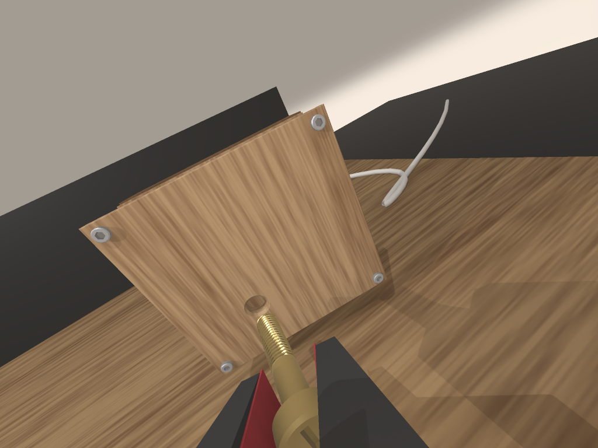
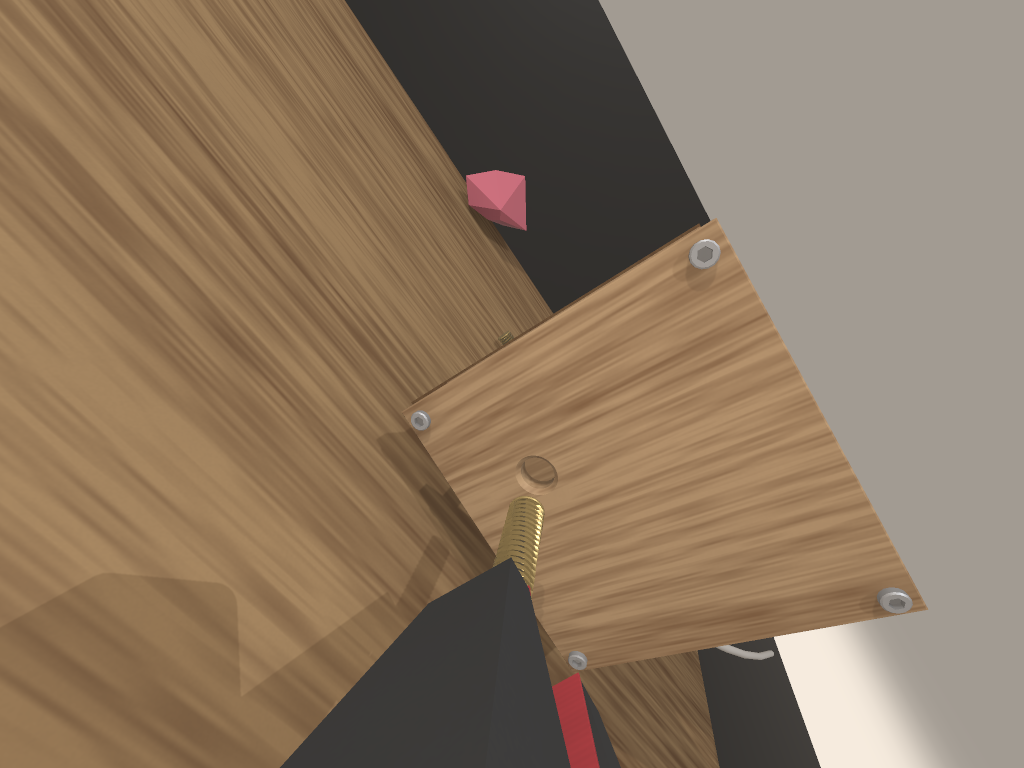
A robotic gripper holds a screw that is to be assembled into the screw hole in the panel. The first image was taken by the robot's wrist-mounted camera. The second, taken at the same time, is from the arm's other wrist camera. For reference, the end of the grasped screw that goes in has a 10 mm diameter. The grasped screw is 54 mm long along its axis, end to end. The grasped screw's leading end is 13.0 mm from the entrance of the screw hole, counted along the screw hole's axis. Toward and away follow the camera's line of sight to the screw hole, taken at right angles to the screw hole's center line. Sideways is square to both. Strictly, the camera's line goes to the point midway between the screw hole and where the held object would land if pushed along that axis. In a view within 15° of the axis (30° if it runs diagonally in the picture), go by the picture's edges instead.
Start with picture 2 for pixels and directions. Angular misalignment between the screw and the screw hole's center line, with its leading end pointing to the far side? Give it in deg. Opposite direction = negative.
-2
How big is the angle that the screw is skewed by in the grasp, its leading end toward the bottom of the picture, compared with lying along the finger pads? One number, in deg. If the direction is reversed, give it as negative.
-14
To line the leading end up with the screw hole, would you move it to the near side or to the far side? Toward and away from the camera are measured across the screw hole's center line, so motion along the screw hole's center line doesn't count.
Near side
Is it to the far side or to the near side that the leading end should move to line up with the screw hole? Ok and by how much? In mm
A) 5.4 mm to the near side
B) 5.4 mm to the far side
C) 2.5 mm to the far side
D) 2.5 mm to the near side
D
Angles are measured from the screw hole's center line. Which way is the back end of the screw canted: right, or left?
It's canted right.
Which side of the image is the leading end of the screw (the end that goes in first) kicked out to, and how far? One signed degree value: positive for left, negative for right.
9°
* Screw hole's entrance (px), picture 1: [257, 306]
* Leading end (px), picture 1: [266, 322]
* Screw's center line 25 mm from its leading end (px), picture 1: [282, 361]
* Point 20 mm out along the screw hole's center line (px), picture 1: [261, 335]
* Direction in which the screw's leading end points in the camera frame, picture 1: [-0.36, -0.20, 0.91]
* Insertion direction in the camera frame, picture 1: [-0.26, -0.32, 0.91]
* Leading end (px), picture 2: [527, 509]
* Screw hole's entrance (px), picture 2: [536, 475]
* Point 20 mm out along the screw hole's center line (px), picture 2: [516, 514]
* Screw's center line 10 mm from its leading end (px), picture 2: [521, 536]
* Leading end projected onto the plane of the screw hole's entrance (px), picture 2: [538, 484]
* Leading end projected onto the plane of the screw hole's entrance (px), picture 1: [263, 304]
